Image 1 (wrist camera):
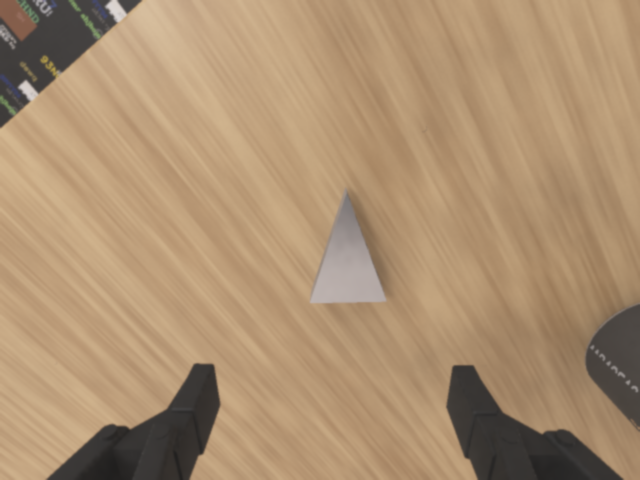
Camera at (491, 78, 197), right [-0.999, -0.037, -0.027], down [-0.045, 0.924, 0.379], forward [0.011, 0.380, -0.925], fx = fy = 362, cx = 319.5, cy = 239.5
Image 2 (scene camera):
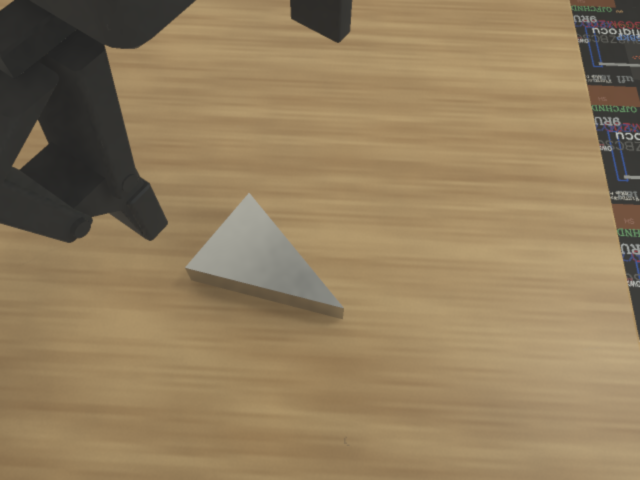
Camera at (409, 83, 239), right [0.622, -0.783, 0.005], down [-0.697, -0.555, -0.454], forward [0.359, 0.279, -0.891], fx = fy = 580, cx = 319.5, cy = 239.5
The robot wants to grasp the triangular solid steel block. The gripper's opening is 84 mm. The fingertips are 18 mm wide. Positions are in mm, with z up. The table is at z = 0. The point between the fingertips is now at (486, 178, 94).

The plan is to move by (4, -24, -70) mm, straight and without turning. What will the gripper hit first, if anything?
Nothing
